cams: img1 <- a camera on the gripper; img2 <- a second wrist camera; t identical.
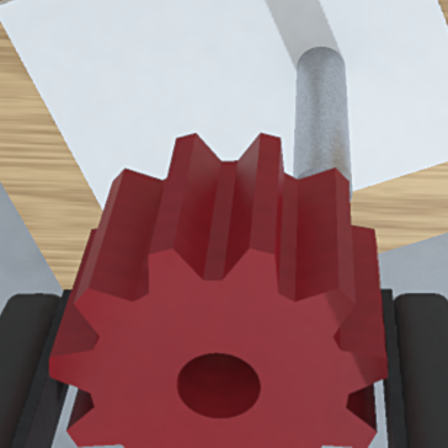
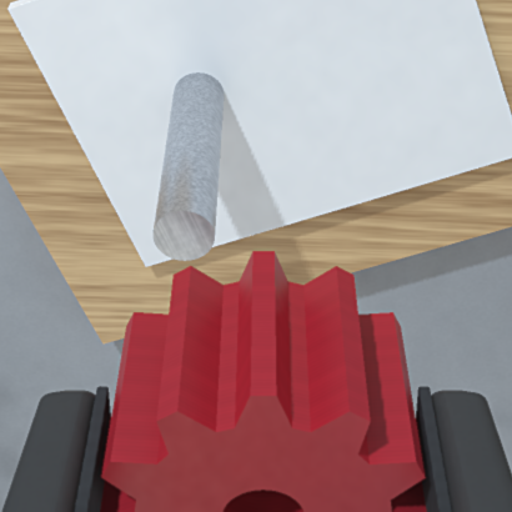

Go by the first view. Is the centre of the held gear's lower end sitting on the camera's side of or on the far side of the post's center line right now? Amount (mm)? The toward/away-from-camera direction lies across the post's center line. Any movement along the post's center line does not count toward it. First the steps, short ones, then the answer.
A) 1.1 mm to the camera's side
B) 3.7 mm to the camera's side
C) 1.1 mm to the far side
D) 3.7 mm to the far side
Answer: The first view: leading end at (233, 254), post at (322, 192)
The second view: leading end at (263, 364), post at (183, 236)
Let g be the gap along the axis, d the offset away from the first view's camera, and s the offset to the right in the first view
s ≈ -11.4 mm
In the first view it looks 7.6 mm out along the axis: 0.56 g + 0.83 d + 0.05 s = 7.6
In the second view it looks 14.9 mm out along the axis: 0.62 g - 0.78 d + 0.04 s = 14.9
Solving: g = 20.1 mm, d = -3.7 mm
Answer: B
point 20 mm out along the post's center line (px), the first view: (323, 282)
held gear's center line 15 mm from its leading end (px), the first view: (224, 337)
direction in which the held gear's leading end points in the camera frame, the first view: [0.02, -0.38, 0.92]
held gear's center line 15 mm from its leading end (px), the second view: (263, 462)
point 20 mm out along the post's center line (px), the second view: (173, 337)
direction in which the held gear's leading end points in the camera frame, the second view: [0.00, -0.46, 0.89]
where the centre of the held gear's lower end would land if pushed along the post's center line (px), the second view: (263, 260)
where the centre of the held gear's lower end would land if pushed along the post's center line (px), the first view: (243, 166)
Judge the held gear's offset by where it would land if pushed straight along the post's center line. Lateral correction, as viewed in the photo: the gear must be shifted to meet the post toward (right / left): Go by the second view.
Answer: Left
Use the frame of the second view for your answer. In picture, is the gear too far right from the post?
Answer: Yes
